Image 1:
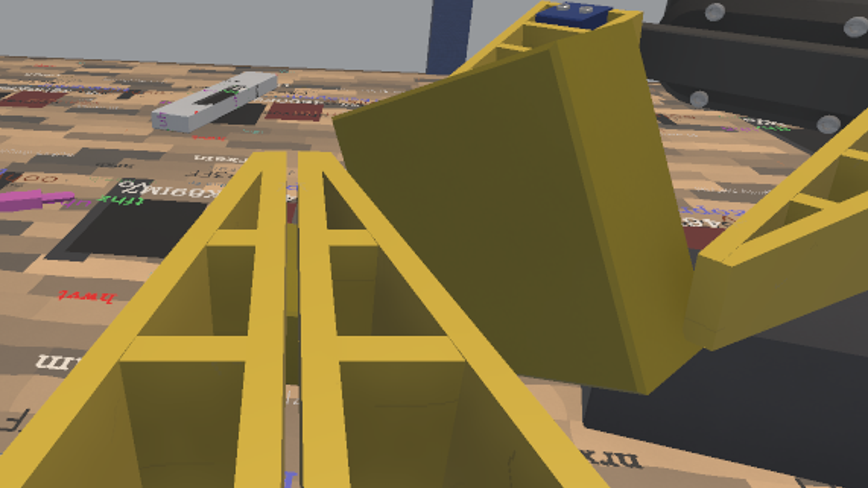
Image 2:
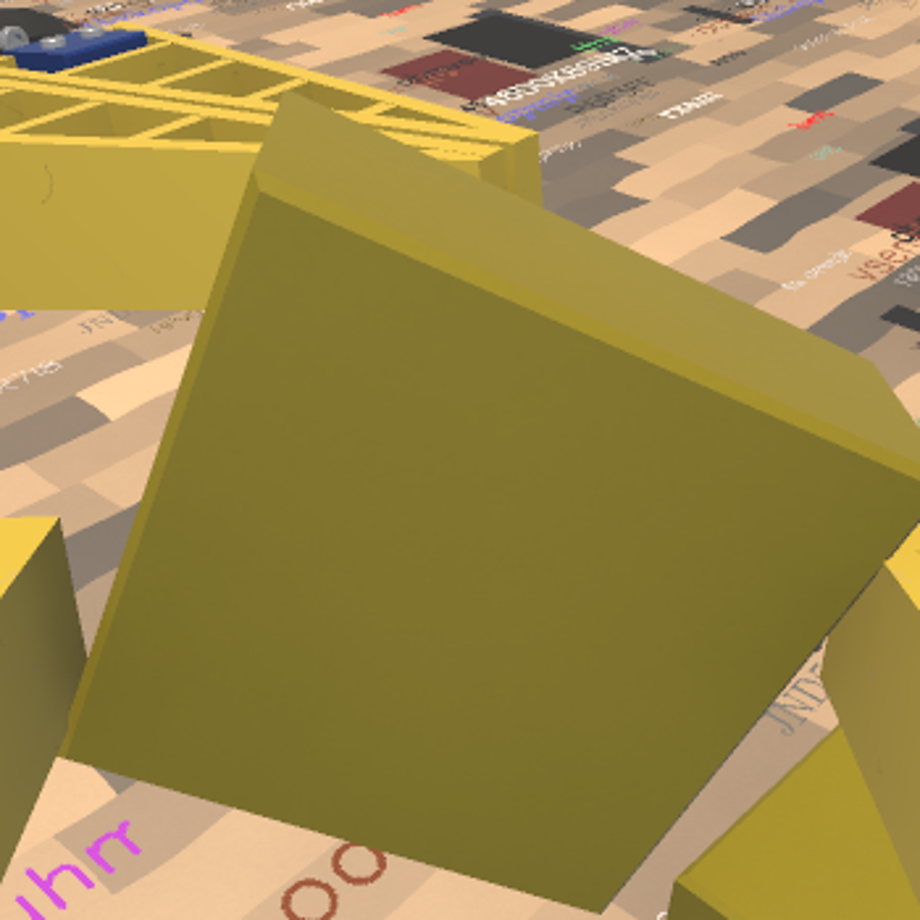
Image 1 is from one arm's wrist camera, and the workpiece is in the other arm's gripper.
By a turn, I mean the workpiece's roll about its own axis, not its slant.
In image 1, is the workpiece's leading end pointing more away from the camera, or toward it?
Toward
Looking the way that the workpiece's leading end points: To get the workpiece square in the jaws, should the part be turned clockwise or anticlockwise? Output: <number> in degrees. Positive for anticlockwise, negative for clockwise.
24
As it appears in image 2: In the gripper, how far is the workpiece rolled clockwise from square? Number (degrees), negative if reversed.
24
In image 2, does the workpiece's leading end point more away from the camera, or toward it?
Away
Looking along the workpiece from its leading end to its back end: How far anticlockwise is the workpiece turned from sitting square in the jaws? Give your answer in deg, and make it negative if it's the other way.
24
